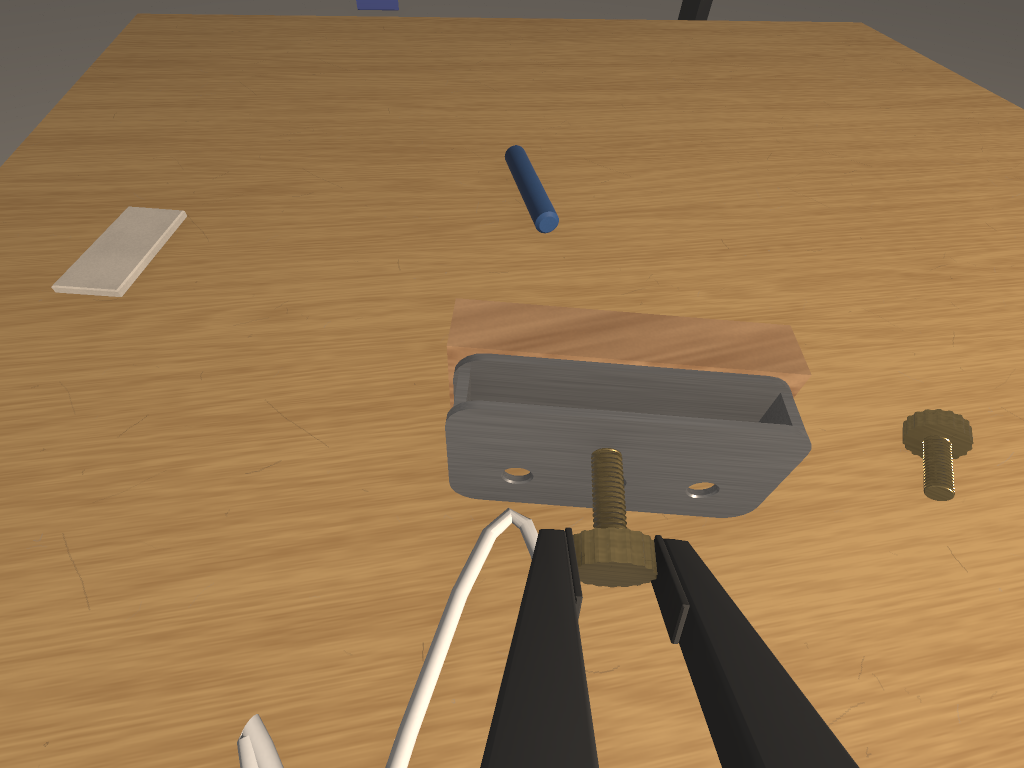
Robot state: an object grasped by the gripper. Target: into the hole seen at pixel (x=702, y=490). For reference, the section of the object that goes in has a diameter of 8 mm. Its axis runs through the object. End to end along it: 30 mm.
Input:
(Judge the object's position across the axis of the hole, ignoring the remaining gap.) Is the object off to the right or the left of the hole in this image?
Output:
The left
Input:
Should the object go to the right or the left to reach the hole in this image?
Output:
The right
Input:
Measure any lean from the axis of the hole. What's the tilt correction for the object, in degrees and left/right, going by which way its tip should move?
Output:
2° left
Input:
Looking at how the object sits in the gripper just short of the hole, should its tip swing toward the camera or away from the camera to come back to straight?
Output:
Its tip should swing 3° away from the camera.
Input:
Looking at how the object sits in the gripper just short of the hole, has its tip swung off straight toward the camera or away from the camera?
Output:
Its tip has swung 3° toward the camera.
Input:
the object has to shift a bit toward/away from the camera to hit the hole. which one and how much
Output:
away, 30 mm
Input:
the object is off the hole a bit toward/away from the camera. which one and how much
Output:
toward, 30 mm
